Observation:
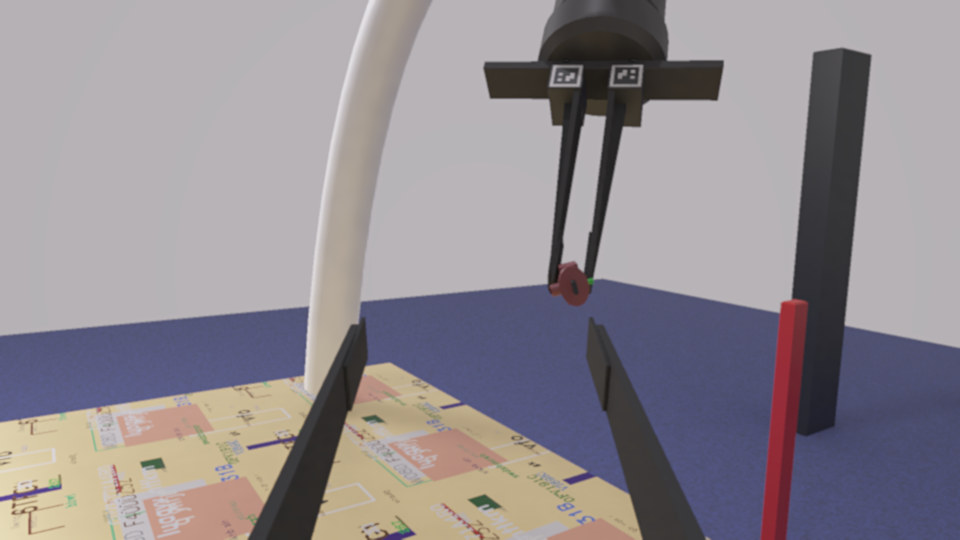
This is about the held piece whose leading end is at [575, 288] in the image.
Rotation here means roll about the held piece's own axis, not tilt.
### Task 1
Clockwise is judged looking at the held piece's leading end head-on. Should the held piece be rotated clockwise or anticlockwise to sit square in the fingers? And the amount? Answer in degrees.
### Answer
18 degrees clockwise
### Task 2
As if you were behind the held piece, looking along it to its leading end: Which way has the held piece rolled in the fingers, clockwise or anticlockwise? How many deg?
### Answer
18 degrees clockwise
